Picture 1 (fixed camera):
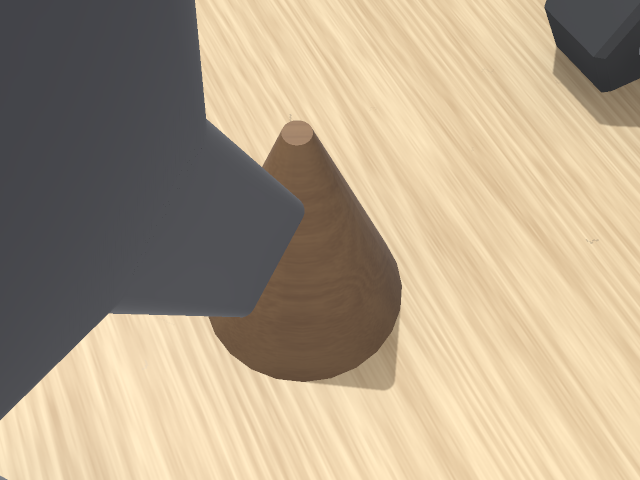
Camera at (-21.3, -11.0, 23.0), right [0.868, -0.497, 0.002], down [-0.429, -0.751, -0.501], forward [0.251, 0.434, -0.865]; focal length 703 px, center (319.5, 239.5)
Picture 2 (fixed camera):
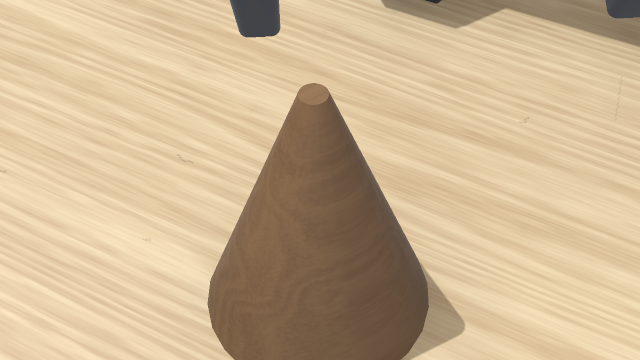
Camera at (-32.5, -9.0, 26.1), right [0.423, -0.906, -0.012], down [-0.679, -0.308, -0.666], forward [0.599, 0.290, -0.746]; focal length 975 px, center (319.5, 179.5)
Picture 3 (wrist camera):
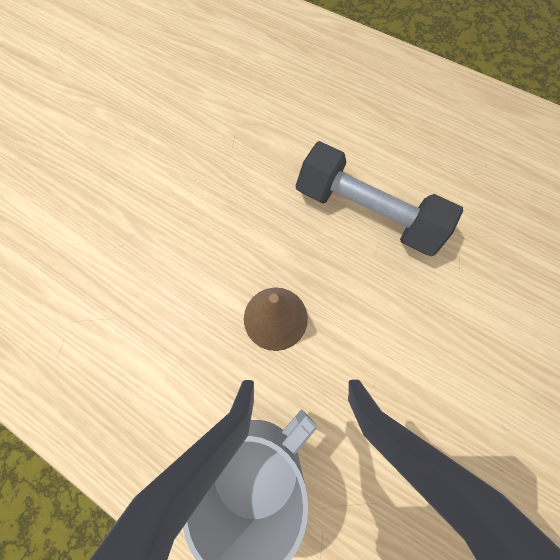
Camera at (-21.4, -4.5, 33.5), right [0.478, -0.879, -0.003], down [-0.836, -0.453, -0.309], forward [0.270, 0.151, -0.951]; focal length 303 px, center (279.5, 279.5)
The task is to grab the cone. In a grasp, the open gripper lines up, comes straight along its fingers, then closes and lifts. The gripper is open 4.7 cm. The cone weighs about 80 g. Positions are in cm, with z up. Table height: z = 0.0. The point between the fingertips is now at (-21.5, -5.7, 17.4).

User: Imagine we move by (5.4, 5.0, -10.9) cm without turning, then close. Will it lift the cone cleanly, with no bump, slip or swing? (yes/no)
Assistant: yes
